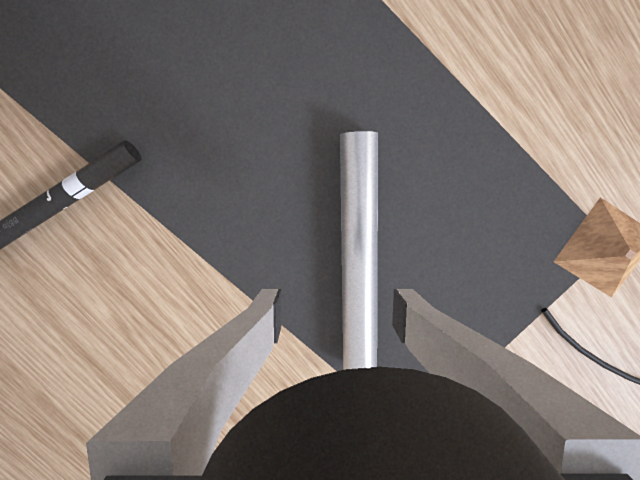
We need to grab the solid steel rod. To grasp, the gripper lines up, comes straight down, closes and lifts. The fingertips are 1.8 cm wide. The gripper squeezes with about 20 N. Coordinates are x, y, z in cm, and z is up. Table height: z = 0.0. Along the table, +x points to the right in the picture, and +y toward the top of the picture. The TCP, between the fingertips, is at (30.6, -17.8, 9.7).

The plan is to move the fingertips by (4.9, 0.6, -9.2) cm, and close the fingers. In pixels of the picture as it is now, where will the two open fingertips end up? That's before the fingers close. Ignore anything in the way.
(359, 254) and (431, 254)

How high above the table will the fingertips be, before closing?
0.5 cm

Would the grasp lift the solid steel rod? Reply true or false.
false

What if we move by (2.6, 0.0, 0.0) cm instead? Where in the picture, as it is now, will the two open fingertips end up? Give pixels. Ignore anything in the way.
(336, 307) and (447, 307)

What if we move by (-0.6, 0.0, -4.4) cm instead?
(278, 280) and (366, 280)
